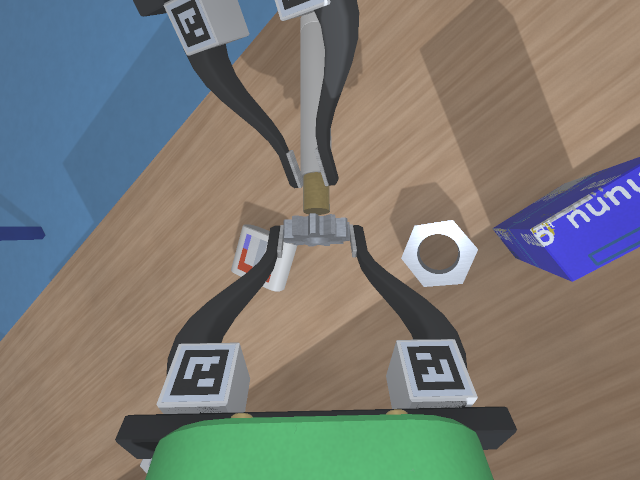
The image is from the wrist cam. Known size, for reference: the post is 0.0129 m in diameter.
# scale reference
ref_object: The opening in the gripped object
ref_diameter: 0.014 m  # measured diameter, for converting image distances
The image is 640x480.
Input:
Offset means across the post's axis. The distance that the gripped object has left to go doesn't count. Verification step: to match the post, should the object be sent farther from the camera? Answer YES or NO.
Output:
YES
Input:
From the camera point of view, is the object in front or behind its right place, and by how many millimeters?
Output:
In front, 5 mm
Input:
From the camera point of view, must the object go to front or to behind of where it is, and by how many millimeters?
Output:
To behind, 5 mm
